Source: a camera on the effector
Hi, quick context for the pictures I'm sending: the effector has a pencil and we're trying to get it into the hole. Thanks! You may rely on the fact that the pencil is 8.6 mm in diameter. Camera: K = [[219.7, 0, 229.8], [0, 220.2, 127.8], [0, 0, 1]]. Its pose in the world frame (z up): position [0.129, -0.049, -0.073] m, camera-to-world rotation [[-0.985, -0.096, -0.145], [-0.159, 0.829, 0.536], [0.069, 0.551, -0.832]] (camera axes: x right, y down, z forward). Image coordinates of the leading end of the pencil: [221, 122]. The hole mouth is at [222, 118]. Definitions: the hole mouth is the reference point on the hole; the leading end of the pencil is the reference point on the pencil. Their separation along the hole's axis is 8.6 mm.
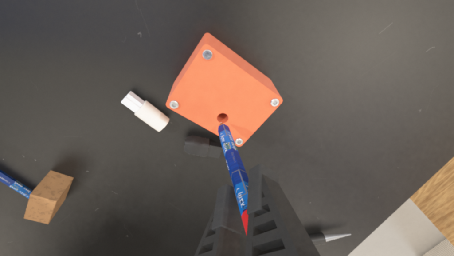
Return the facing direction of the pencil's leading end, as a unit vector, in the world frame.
[0.09, 0.12, -0.99]
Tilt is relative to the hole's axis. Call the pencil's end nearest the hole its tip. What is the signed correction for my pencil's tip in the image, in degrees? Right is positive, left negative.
7°
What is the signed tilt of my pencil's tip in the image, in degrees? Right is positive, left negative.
-7°
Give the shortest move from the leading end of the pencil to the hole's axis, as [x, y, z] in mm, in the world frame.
[-1.7, 0.9, 0.0]
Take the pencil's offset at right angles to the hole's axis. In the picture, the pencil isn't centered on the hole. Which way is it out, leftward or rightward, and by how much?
Leftward, 1.5 mm
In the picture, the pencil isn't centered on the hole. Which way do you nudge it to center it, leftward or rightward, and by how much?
Rightward, 1.5 mm
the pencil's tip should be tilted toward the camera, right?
yes
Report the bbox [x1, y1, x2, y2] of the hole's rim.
[216, 113, 228, 123]
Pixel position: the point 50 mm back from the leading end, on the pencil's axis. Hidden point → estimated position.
[233, 160]
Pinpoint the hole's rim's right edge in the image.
[228, 117]
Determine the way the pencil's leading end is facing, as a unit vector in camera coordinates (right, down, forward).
[-0.18, -0.45, 0.87]
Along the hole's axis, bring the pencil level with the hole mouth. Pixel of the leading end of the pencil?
[220, 117]
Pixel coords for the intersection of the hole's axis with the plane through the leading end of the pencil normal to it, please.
[223, 123]
